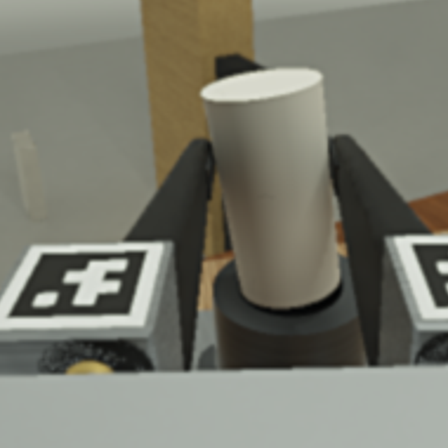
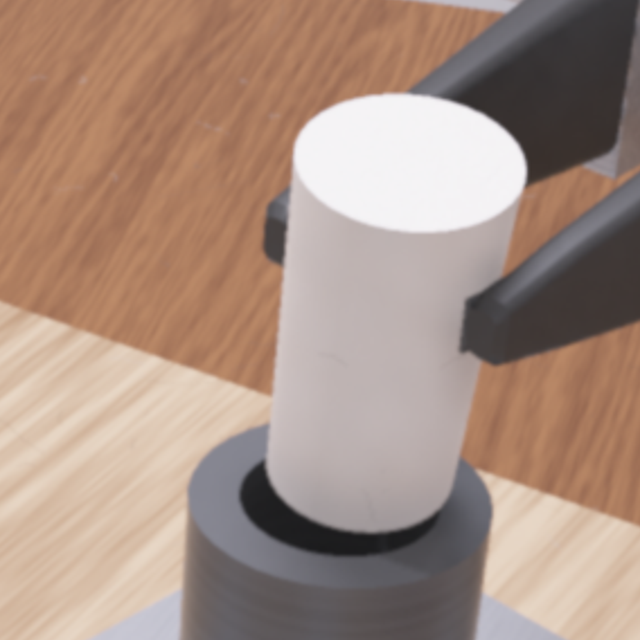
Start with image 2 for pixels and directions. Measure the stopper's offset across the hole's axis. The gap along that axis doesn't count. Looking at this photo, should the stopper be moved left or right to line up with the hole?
It should be moved left.

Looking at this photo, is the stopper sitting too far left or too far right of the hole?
It's sitting too far right.

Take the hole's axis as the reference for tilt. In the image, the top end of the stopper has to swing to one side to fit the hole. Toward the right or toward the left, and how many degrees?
Toward the left, 2°

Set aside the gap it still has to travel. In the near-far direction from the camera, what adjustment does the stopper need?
Move it nearer the camera.

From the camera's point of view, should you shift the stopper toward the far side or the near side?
The near side

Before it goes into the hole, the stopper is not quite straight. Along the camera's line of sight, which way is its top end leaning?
Toward the camera
